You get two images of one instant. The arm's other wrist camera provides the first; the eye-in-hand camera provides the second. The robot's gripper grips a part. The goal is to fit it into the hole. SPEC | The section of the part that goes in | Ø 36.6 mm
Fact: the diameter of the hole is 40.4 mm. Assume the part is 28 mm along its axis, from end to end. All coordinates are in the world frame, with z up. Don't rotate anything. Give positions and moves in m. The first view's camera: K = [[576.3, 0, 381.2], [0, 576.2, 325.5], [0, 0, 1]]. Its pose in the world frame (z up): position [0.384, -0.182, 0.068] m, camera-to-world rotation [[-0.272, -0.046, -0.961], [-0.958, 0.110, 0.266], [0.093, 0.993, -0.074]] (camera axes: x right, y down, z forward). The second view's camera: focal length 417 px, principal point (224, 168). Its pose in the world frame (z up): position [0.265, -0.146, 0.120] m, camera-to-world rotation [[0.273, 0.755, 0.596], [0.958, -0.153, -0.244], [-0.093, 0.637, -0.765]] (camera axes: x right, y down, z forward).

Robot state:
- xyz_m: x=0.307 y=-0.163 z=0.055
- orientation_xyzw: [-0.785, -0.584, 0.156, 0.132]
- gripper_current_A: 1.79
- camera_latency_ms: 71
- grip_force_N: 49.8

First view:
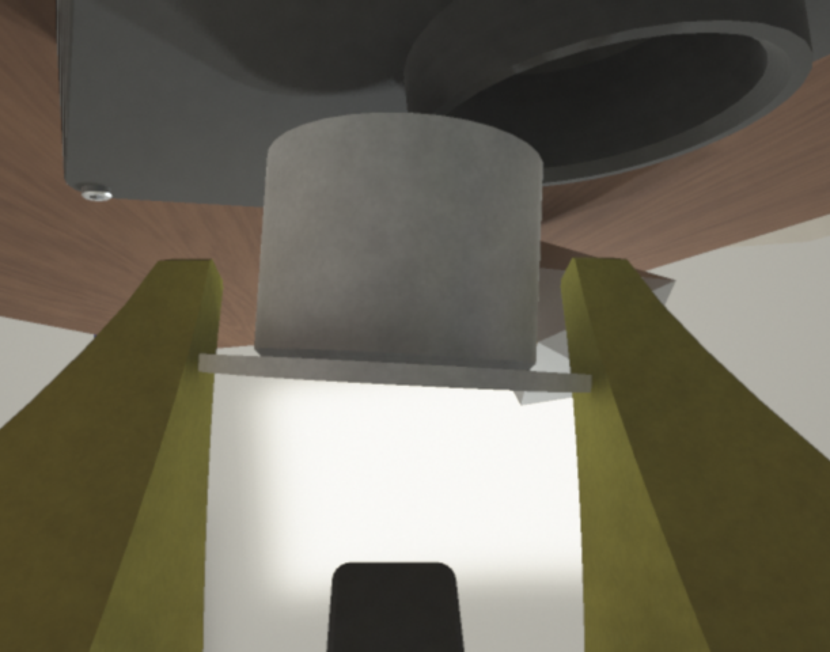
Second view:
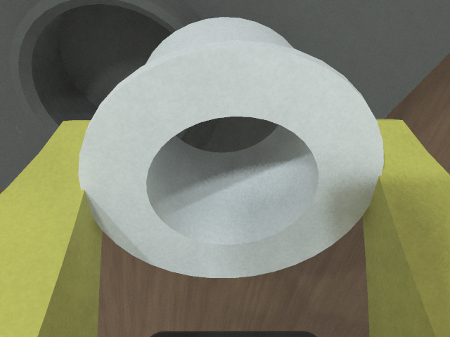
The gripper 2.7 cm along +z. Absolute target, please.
x=0.307 y=-0.163 z=0.082
